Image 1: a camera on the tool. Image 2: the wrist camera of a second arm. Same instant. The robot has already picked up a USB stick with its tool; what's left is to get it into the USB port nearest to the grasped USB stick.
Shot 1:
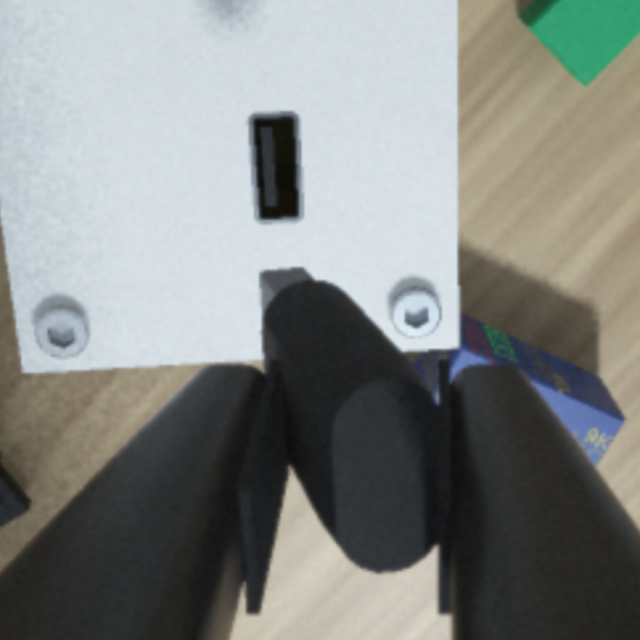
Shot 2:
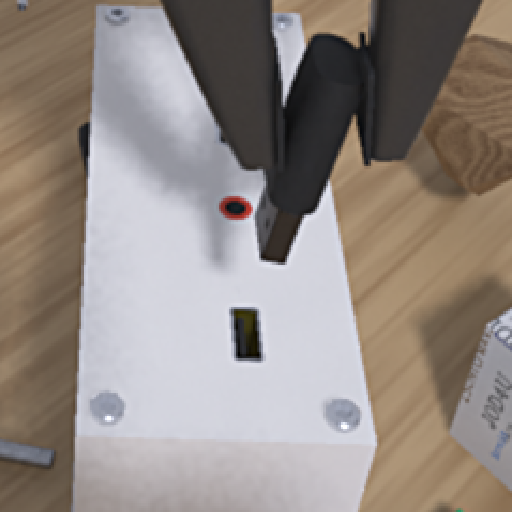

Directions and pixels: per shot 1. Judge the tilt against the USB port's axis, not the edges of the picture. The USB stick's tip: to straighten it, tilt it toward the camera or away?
Toward, by 4.6°.

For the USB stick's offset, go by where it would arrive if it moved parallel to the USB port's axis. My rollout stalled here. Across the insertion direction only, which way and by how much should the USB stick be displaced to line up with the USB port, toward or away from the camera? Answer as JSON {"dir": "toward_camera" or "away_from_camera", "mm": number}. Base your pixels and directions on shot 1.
{"dir": "toward_camera", "mm": 7.1}

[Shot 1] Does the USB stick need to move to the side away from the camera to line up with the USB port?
No

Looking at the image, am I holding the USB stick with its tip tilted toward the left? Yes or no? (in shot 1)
Yes

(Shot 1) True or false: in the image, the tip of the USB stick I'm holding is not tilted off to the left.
False

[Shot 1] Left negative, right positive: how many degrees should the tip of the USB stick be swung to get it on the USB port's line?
10.0°
